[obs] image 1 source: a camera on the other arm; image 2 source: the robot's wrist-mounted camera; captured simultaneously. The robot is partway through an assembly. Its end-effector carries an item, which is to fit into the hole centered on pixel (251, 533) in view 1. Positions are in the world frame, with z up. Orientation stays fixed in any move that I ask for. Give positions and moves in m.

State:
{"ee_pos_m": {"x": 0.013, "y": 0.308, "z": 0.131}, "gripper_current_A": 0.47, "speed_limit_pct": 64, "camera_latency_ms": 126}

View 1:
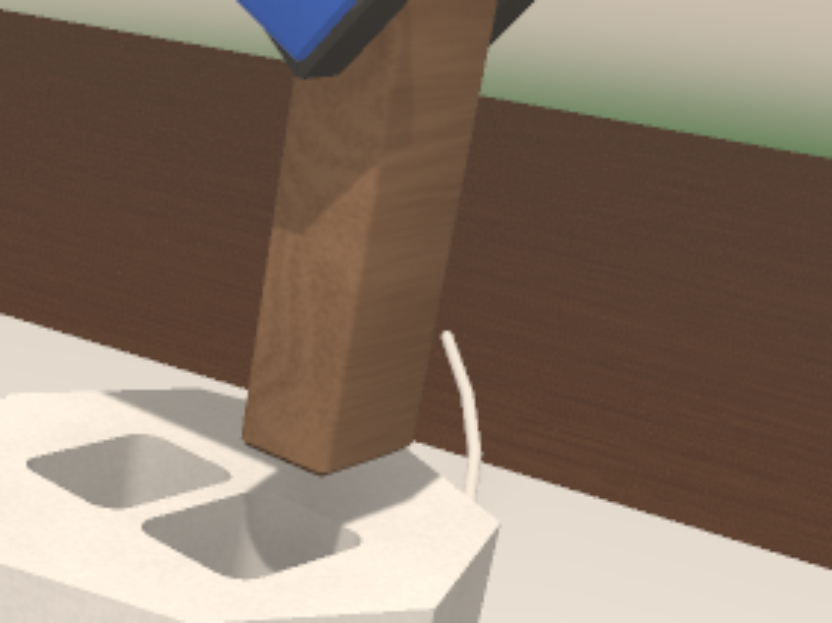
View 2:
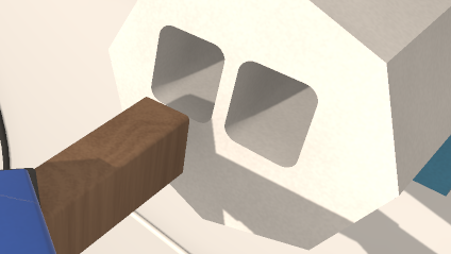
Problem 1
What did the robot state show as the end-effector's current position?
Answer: {"x": 0.013, "y": 0.308, "z": 0.131}
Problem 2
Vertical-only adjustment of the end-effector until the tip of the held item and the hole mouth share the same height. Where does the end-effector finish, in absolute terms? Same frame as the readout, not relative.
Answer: {"x": 0.013, "y": 0.308, "z": 0.124}
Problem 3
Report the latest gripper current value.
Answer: 0.47 A
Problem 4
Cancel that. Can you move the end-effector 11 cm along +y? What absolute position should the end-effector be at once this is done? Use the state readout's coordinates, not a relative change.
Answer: {"x": 0.013, "y": 0.418, "z": 0.131}
